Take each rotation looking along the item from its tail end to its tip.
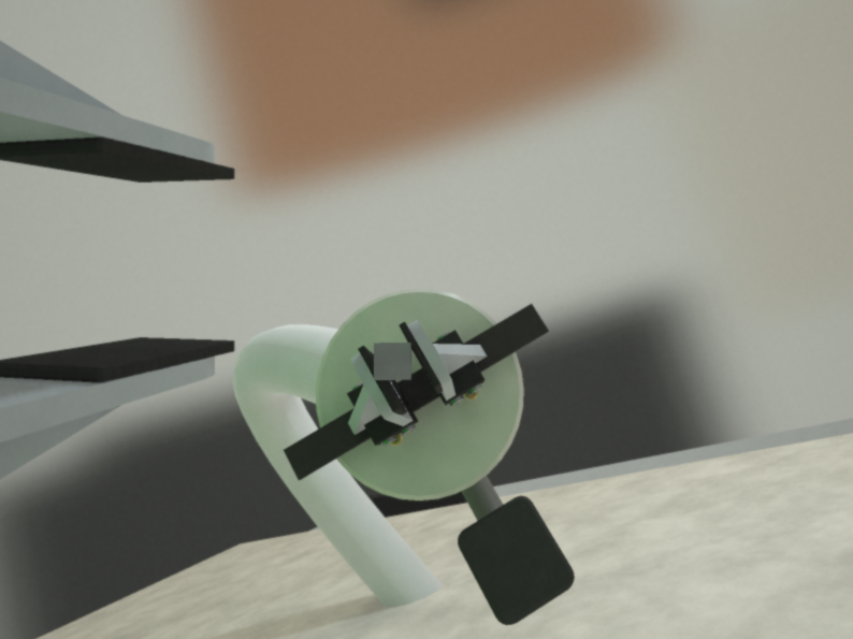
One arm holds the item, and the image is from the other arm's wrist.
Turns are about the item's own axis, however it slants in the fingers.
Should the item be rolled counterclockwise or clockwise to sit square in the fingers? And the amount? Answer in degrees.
clockwise, 29°
